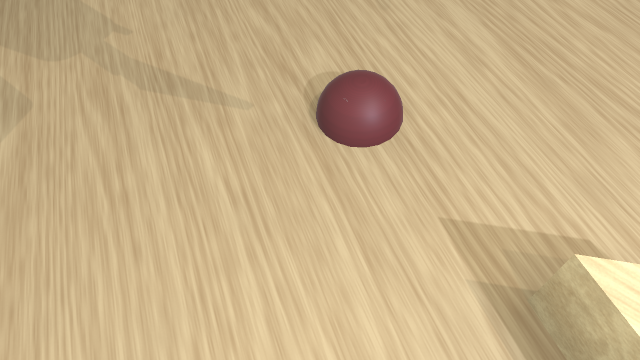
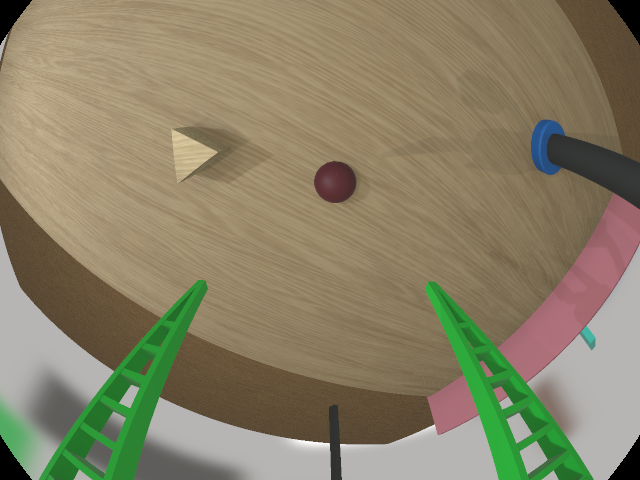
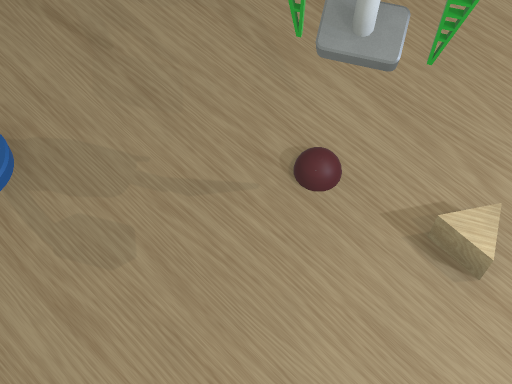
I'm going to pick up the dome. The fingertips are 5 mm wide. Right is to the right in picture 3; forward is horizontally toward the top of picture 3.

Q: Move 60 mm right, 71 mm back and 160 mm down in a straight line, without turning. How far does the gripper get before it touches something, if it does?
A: About 174 mm
